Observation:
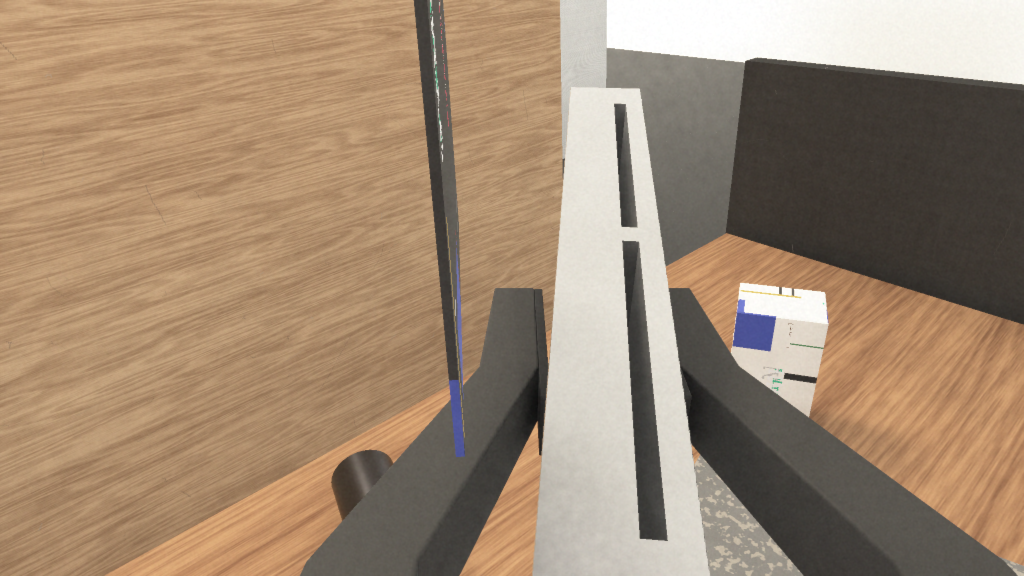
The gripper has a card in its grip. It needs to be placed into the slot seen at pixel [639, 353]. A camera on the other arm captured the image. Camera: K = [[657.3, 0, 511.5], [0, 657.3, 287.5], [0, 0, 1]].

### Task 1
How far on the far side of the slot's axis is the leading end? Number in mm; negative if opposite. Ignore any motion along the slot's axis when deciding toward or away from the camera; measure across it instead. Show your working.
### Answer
Leading end at [457, 311], slot at [639, 353]
Gap along the axis ≈ 5.4 mm
Pushed straight in, it lands at [460, 340]
Its miss has a component of 8.1 px farther from the camera
Scale that way ≈ 4.9 px/mm
Offset = 8.1 / 4.9 = 1.7 mm
So: 1.7

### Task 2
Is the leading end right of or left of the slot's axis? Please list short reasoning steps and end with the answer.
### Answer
Leading end at [457, 311], slot at [639, 353]
Gap along the axis ≈ 5.4 mm
Pushed straight in, it lands at [460, 340]
Its miss has a component of 179.3 px left
Scale that way ≈ 7.21 px/mm
Offset = 179.3 / 7.21 = 24.9 mm
So: left

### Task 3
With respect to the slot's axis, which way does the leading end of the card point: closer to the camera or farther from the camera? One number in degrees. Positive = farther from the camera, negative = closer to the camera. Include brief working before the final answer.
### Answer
If it were straight, the card would be seen about 51° from end-on
It's seen about 57° from end-on
Its tail end leans 57 - 51 = 6° farther from the camera, so its leading end points closer to the camera
So: -6

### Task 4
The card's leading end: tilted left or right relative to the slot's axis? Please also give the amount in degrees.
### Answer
right, 1°

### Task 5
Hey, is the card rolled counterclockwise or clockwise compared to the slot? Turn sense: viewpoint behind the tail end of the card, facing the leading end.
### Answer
counterclockwise

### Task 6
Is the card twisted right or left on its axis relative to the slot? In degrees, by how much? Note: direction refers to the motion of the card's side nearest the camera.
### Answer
right, 10°

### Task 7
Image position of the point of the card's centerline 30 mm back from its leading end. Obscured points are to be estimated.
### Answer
[440, 88]

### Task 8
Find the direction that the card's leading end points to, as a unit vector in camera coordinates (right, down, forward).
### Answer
[0.02, 0.85, 0.53]
